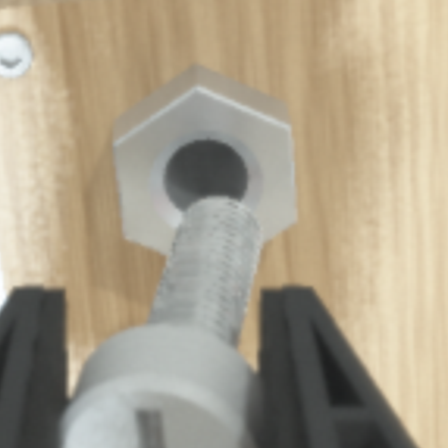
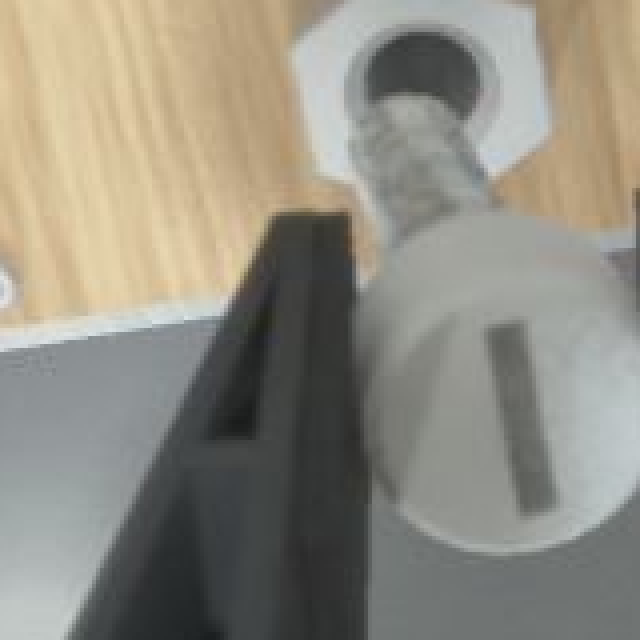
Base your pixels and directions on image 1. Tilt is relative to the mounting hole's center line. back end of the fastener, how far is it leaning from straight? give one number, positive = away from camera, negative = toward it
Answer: +5°

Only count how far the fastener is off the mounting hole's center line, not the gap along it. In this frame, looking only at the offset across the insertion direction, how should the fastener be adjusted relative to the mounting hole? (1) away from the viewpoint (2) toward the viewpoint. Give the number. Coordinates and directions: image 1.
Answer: 2

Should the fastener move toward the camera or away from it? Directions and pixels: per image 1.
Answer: toward

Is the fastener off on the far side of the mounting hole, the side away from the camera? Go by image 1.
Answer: Yes

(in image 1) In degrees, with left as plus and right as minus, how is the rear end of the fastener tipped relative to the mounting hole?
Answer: +10°

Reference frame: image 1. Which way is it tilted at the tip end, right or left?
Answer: right

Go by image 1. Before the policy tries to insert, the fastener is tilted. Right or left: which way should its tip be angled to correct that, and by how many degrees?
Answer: Left, 10 degrees

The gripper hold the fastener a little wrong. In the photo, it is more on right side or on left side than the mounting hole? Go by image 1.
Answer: Right side

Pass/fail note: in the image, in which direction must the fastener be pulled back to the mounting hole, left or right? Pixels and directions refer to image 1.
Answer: Left
